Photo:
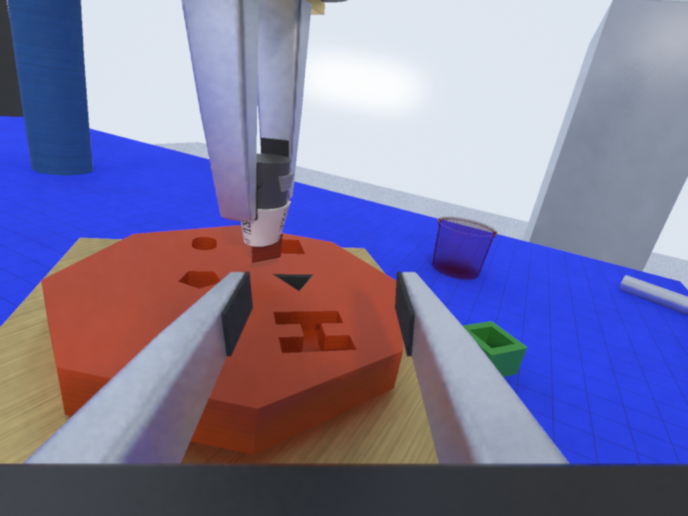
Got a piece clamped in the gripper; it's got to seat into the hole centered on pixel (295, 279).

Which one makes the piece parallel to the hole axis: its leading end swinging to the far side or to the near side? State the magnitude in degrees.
0°

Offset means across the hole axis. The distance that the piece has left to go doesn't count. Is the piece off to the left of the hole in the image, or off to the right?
It's off to the left.

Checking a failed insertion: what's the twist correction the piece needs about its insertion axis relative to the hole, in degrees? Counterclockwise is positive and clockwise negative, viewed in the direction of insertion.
32°

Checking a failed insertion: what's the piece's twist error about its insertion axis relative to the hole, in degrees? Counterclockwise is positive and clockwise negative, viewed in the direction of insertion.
-32°
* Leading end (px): (261, 256)
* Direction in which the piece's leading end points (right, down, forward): [-0.15, 0.91, 0.38]
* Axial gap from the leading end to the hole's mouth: 11.3 mm
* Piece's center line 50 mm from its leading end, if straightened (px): (268, 160)
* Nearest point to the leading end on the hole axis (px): (297, 260)
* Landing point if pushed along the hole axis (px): (259, 276)
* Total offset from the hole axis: 18.8 mm
